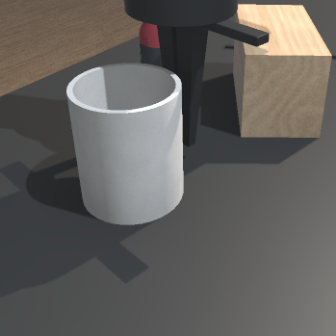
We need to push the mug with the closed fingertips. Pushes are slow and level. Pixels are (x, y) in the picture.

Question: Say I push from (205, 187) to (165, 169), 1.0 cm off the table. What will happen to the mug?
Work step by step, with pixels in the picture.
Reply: In the picture, it goes mostly left.
The center of mass is at (127, 143). Projected to the push's height, it's at (129, 174).
The push's line passes above the center of mass.
Pushing left, above the center of mass, turns it counterclockwise.
Answer: It slides, and turns counterclockwise by about 25° (seen from above).
